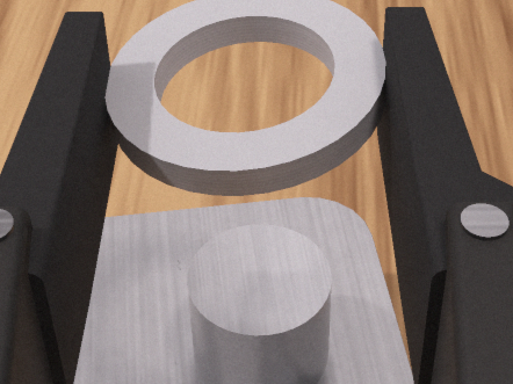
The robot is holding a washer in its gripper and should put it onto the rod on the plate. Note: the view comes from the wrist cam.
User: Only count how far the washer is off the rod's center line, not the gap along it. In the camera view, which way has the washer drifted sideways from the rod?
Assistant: To the left

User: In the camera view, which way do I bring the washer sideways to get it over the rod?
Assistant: To the right

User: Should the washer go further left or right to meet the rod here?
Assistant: right

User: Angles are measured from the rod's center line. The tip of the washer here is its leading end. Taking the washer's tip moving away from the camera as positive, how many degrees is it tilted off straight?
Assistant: 1.8°

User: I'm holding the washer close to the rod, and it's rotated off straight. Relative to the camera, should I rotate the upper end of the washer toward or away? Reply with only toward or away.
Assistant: away

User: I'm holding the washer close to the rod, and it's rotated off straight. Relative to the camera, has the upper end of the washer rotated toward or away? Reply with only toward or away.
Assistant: toward

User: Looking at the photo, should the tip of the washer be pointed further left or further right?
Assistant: It should be pointed further left.

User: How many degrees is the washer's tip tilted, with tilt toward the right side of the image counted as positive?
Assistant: 5.1°

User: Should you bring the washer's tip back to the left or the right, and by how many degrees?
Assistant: The left, 5.1°

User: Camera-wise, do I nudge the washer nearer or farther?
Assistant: farther

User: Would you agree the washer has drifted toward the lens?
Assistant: Yes
